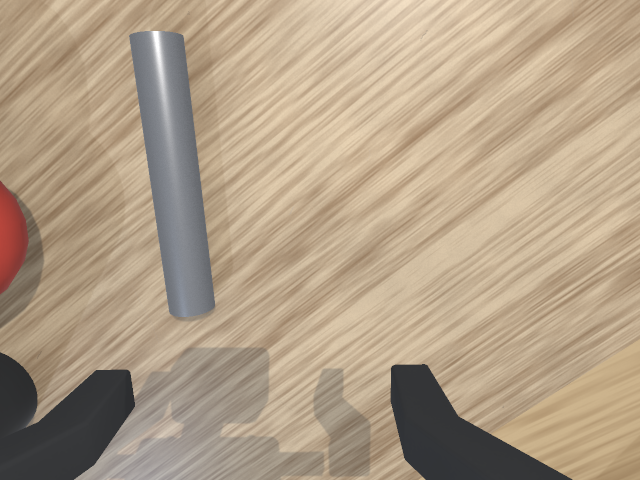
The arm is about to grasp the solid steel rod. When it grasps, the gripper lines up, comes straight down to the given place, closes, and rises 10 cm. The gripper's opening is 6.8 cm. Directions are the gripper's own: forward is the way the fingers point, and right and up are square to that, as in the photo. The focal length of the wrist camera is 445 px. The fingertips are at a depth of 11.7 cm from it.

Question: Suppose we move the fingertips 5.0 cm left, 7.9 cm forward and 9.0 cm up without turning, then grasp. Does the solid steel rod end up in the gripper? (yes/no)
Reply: no

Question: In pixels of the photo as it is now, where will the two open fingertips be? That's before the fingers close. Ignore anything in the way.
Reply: (61, 72) and (235, 66)

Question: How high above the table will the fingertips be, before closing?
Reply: 2.5 cm

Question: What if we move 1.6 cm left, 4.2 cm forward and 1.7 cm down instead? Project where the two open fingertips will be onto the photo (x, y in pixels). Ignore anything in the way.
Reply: (145, 365) and (330, 362)

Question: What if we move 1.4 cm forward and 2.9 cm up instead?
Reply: (141, 268) and (384, 263)

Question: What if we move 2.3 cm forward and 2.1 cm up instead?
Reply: (155, 285) and (379, 281)

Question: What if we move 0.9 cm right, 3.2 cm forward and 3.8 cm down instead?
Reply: (209, 432) and (401, 429)

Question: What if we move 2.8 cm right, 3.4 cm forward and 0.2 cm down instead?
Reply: (257, 336) and (459, 332)

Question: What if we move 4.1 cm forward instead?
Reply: (181, 323) and (374, 319)
